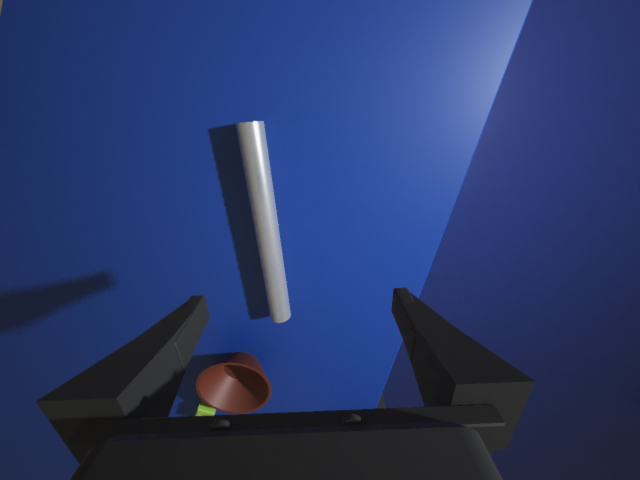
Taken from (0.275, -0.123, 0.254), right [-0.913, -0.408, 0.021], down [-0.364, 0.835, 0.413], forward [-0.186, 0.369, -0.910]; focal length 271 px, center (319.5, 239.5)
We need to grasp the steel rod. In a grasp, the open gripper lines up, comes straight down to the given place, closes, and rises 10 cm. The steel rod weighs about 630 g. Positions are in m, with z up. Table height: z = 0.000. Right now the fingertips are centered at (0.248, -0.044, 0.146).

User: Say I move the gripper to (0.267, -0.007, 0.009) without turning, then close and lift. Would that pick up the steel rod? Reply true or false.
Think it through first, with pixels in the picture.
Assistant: Open fingertips: (229, 240) and (320, 237)
Their height above the table: 0.009 m
Way in: clear.
The fingers overlap it by 0.014 m from their tips.
Width at the pads: 0.022 m
Once gripped, the pads press on it head-on.
Weight: about 630 g
Center of mass: (267, 234), 0.006 m horizontally from the middle of where it's gripped
The pads can hold that.
Answer: true

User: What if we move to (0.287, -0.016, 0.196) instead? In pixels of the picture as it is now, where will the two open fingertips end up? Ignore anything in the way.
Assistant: (16, 427) and (287, 416)

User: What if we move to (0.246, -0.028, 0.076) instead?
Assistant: (238, 264) and (358, 260)

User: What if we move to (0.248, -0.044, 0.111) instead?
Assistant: (228, 269) and (376, 263)

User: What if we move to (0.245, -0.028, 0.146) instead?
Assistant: (206, 333) and (381, 326)
